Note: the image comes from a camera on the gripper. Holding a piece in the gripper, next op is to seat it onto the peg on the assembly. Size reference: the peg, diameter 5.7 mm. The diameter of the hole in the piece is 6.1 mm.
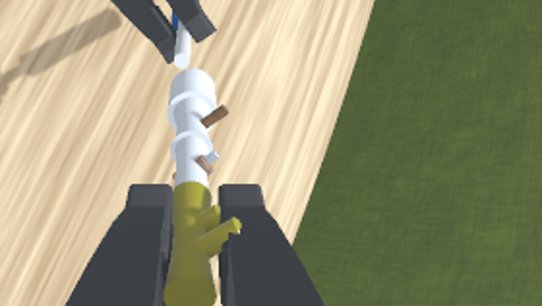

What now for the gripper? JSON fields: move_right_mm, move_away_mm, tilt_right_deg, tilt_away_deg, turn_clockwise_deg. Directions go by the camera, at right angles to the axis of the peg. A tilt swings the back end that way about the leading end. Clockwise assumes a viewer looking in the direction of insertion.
{"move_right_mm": -3.9, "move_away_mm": -0.1, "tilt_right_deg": 0, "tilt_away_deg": -1, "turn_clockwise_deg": 0}
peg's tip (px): (181, 60)
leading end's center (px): (192, 89)
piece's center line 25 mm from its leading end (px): (192, 121)
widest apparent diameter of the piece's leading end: 44 px
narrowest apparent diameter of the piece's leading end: 42 px
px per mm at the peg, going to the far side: 2.7
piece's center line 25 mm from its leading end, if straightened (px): (191, 120)
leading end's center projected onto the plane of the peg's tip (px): (192, 61)
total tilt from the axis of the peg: 1 degree
